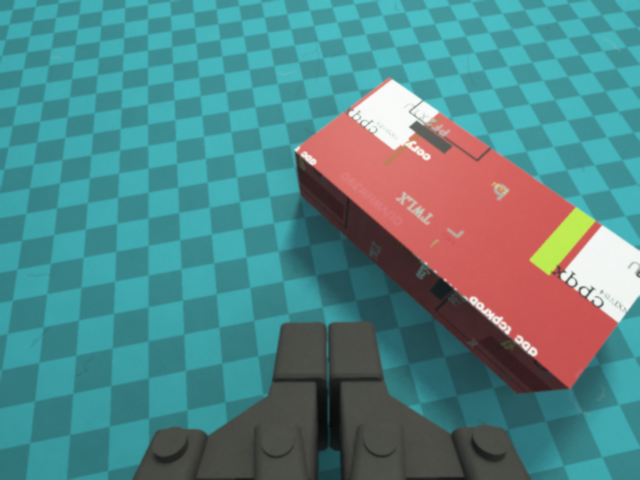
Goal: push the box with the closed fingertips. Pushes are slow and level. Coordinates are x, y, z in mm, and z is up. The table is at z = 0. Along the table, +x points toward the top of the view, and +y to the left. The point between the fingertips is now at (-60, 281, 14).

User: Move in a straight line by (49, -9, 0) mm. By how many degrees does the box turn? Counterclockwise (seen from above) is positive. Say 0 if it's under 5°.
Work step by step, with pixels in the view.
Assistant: The push goes from (327, 358) to (358, 170).
In the view, it goes mostly up.
The center of mass is at (448, 224). Projected to the push's height, it's at (452, 218).
The push's line passes left of the center of mass.
Pushing up, left of the center of mass, turns it clockwise.
Answer: -19

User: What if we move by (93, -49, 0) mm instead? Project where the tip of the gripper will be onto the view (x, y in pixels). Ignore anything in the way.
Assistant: (477, 55)

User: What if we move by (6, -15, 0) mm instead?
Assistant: (394, 331)
